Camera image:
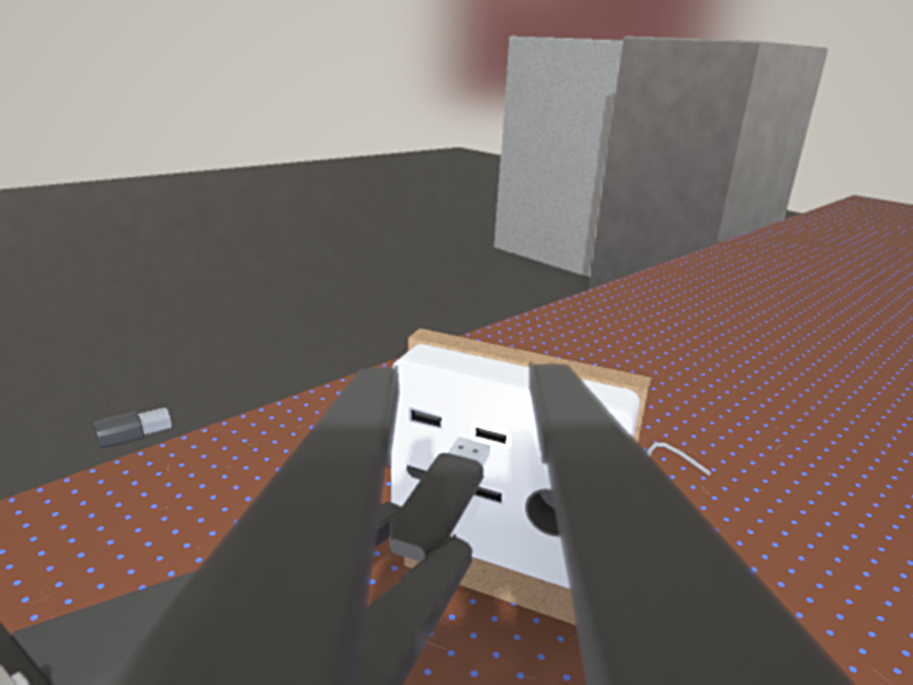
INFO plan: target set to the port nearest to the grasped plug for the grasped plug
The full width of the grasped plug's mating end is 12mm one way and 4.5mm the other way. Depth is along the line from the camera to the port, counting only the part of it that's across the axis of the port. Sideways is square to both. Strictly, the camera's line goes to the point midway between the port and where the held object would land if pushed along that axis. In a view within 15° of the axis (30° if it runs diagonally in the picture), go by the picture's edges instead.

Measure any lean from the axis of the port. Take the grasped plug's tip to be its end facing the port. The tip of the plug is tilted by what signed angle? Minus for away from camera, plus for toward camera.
+5°
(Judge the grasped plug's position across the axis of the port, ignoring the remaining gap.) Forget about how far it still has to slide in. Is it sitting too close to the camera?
No
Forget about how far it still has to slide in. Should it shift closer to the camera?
Yes
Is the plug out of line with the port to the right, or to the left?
left
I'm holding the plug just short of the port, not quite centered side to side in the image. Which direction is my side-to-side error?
Leftward.
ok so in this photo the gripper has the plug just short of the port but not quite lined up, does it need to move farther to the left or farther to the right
farther to the right
